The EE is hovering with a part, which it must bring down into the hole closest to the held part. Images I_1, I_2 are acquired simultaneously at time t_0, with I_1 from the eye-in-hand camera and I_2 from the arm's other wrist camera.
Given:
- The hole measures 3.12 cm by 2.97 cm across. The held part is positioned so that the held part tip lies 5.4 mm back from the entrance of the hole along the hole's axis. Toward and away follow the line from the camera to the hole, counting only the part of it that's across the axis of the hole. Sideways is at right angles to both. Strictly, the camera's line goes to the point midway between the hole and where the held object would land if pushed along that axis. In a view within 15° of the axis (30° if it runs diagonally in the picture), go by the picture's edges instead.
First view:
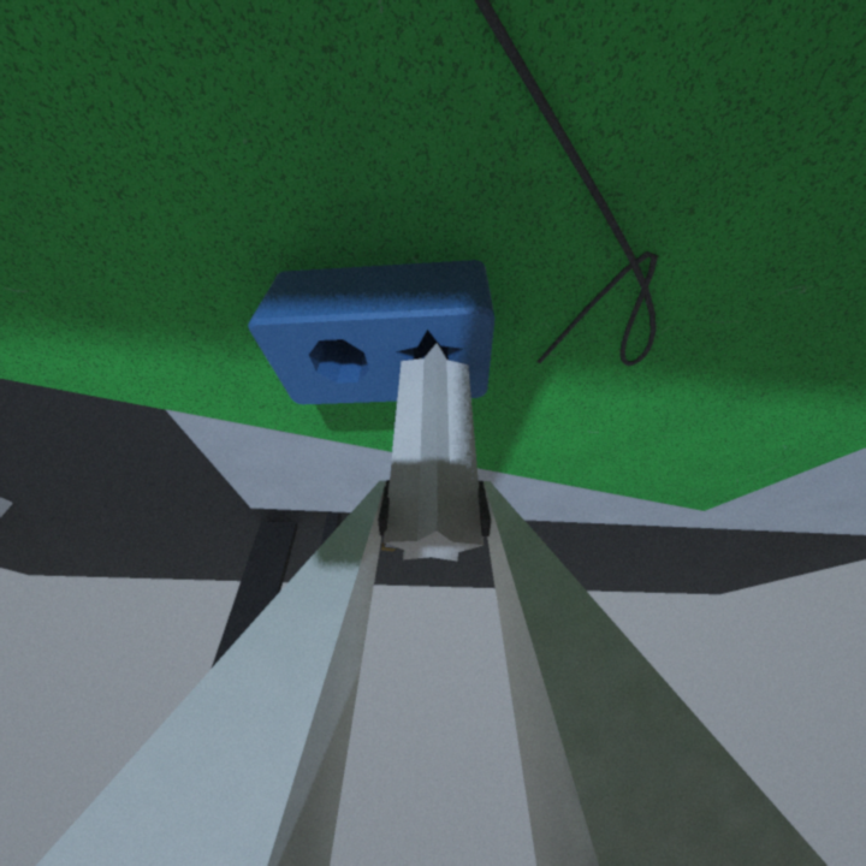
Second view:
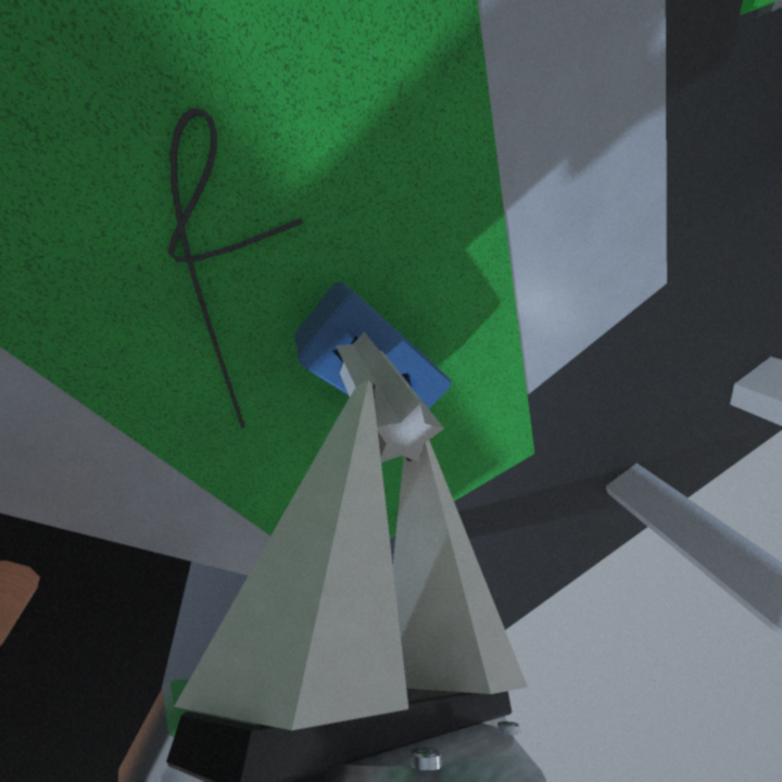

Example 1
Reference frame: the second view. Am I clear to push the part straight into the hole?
Not yet. Turn the part 7° counterclockwise, as seen from its tail end. Move the part 0.0022 m left and 0.0028 m away from the camera. Then guide it straight in.
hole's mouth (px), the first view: x=430, y=358
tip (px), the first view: x=434, y=371
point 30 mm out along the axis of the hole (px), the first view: x=429, y=406
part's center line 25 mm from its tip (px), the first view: x=433, y=412
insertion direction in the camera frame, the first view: [0.01, -0.80, 0.60]
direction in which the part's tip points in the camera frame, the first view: [0.01, -0.80, 0.60]
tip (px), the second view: x=358, y=356
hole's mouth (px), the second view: x=355, y=357
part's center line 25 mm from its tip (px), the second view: x=369, y=374
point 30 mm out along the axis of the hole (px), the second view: x=367, y=379
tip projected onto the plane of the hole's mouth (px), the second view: x=356, y=352
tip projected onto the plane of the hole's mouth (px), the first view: x=434, y=363
